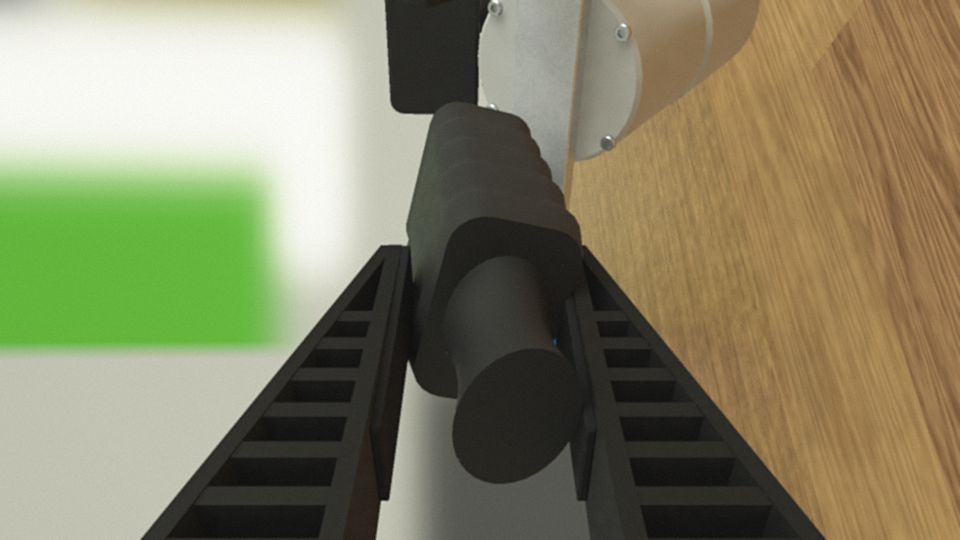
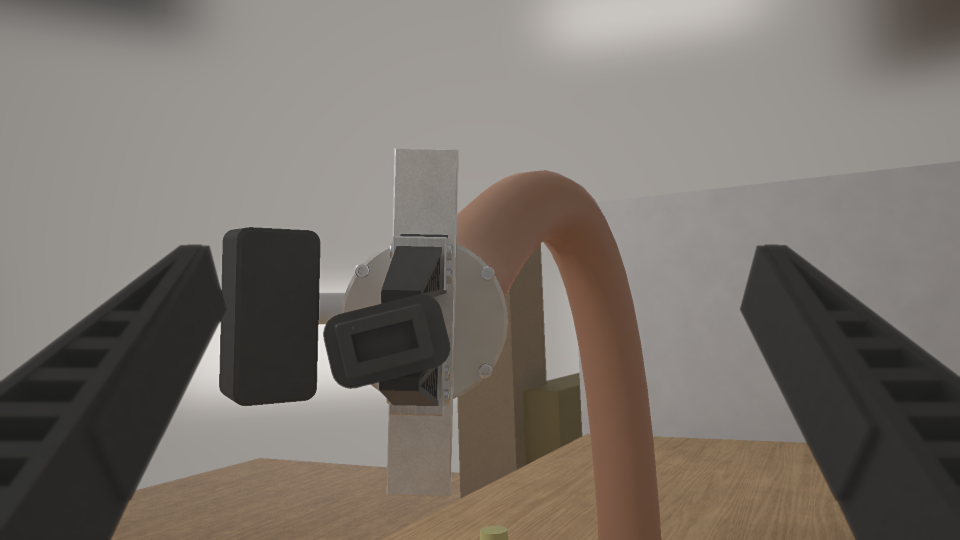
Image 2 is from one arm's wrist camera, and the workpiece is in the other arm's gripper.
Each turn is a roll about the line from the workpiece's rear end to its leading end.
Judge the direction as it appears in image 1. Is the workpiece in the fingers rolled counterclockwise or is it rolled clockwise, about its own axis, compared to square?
clockwise
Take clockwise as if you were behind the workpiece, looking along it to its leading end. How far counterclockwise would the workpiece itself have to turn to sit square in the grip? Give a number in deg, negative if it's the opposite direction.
15
